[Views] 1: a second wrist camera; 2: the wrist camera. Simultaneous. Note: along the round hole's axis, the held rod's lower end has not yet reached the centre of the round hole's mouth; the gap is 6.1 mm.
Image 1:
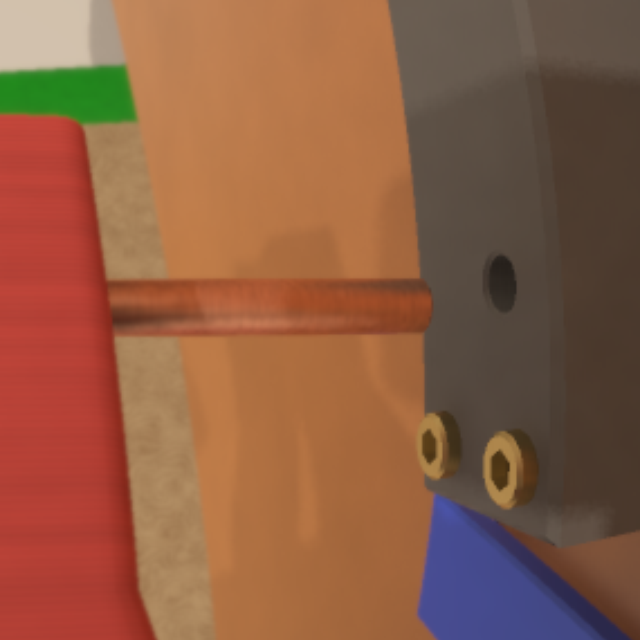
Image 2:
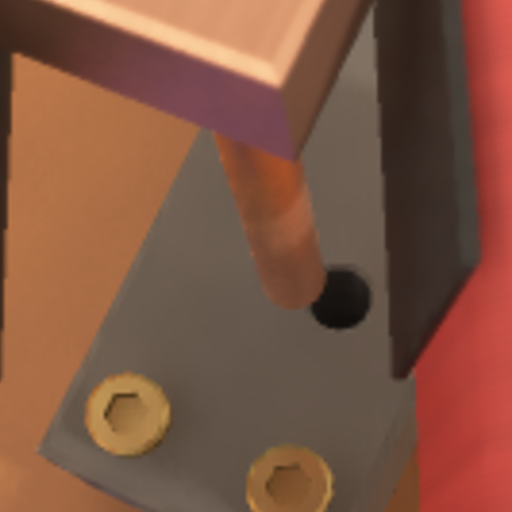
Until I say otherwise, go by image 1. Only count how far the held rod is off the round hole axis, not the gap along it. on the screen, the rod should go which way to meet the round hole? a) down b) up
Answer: b
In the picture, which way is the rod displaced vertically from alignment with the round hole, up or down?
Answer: Down
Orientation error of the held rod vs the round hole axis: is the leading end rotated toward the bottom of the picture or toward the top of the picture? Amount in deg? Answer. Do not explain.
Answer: 3° down
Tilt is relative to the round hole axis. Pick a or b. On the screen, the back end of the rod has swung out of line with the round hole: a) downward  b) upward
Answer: b
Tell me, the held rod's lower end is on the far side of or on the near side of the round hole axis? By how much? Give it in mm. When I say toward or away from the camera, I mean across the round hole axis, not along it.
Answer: 2.7 mm to the far side
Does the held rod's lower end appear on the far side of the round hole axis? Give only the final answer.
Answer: Yes
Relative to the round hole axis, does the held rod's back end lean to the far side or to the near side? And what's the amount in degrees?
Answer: 2° to the far side
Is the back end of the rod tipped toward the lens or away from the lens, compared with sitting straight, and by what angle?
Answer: Away from the lens, 2°
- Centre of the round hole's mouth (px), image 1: (498, 284)
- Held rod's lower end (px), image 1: (423, 305)
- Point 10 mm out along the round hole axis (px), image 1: (395, 292)
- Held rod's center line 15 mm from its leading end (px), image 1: (254, 307)
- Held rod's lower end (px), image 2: (293, 280)
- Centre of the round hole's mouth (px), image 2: (339, 298)
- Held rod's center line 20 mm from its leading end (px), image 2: (266, 176)
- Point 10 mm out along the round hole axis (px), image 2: (332, 264)
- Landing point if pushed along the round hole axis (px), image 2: (299, 300)
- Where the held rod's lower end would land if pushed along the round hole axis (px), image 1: (483, 300)
